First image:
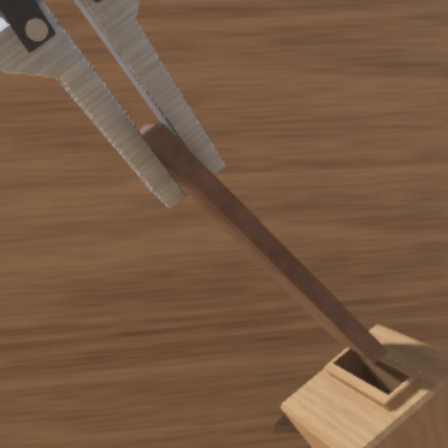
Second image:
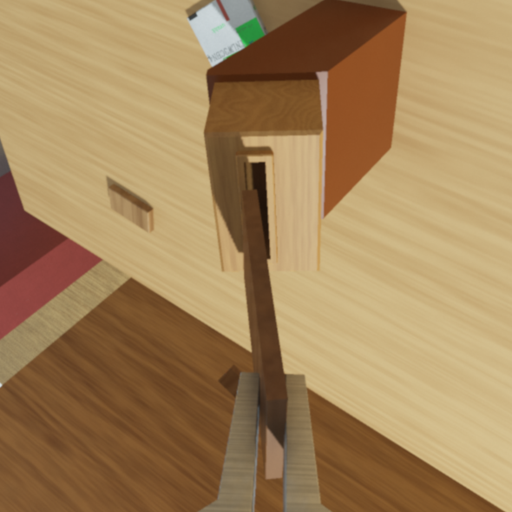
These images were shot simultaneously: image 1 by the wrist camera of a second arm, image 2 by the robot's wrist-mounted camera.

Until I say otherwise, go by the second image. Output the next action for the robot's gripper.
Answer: Tilt the grasped tile's rear end 8° to the left, pivoting on its tip. Twist it 3° anticlockwise, as seen from its rear end. Shift the grasped tile 2.3 mm to the right and 5.5 mm toward the viewer. Then slide it straight in.
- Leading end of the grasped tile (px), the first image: [359, 343]
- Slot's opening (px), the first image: [368, 369]
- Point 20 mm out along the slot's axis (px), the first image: [324, 309]
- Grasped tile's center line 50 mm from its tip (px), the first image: [220, 205]
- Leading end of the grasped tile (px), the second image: [249, 235]
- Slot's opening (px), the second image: [258, 214]
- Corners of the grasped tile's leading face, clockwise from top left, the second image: [241, 190], [256, 189], [256, 275], [243, 276]
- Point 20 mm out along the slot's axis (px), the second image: [255, 254]
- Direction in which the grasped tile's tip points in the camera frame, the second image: [-0.10, -0.68, 0.72]
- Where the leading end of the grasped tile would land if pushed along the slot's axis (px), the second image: [250, 226]
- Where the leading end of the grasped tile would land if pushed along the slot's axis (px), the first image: [370, 358]
